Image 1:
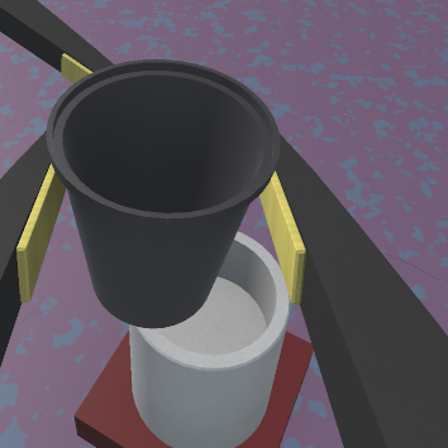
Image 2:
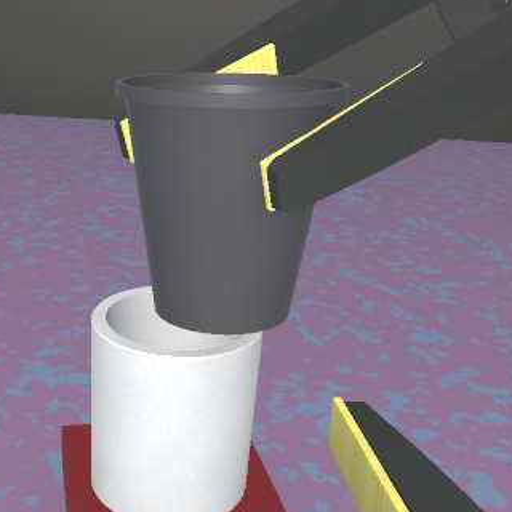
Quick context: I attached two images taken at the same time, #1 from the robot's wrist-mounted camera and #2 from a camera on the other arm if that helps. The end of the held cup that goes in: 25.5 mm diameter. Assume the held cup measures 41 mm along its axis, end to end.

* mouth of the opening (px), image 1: [208, 288]
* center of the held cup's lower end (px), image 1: [152, 271]
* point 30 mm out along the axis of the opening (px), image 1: [217, 196]
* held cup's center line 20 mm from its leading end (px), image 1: [157, 208]
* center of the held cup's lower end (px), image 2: [221, 307]
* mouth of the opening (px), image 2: [177, 317]
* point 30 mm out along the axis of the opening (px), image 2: [185, 173]
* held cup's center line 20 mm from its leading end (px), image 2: [226, 204]
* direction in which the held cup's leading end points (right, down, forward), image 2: [-0.01, 0.92, 0.39]
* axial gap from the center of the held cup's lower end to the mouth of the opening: 7 mm
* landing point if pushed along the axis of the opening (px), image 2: [218, 339]
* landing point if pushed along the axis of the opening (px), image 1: [152, 290]
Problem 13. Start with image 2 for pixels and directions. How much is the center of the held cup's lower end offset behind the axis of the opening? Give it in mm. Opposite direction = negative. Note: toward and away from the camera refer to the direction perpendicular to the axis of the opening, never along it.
-9
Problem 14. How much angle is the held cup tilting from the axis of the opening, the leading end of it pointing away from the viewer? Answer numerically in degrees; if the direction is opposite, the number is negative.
-2
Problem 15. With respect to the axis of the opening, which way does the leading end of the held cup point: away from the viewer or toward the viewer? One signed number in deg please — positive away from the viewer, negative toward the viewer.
-2
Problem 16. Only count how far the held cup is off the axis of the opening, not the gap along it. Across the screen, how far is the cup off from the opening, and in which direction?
9 mm to the right
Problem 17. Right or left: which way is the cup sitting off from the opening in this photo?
right
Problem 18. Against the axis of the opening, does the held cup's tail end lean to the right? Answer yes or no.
no
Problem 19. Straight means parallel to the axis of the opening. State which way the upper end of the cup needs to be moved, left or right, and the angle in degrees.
Right, 2 degrees
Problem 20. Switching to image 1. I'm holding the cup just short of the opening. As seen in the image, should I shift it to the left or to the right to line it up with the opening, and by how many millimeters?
To the right, 12 mm
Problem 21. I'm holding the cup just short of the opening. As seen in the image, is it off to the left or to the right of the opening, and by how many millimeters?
To the left, 12 mm
